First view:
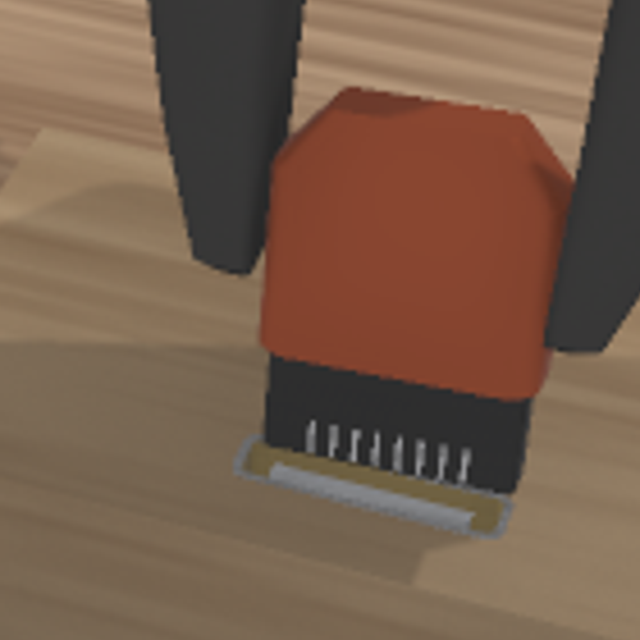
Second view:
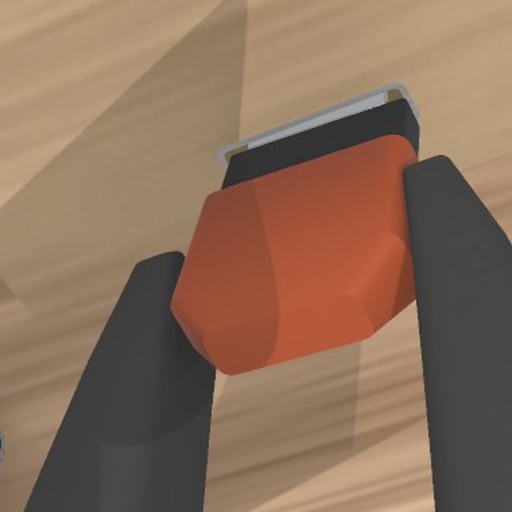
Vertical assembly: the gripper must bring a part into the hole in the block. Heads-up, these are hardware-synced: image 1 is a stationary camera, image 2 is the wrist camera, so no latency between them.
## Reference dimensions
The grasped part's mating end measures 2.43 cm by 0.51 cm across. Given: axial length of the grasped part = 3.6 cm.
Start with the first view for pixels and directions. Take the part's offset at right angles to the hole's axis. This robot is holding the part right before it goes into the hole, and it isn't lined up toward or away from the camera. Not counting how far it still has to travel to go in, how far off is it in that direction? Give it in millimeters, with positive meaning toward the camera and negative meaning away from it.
-0.7 mm
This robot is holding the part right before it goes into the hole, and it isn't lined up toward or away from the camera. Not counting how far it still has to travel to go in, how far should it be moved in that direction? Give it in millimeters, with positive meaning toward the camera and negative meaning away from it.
+0.7 mm
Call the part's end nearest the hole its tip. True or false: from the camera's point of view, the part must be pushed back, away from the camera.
False
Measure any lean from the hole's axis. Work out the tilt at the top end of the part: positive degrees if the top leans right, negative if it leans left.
-2°
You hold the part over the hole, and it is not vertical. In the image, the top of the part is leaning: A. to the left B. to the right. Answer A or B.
A
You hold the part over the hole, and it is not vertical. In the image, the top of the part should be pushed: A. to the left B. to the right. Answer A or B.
B
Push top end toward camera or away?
toward
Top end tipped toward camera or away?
away
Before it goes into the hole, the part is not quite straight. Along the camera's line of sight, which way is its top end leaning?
Away from the camera
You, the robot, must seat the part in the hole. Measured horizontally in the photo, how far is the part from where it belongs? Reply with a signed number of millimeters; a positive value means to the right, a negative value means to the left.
+1.4 mm
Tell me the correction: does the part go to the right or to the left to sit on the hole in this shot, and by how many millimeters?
To the left, 1.4 millimeters
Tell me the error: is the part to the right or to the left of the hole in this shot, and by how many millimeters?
To the right, 1.4 millimeters
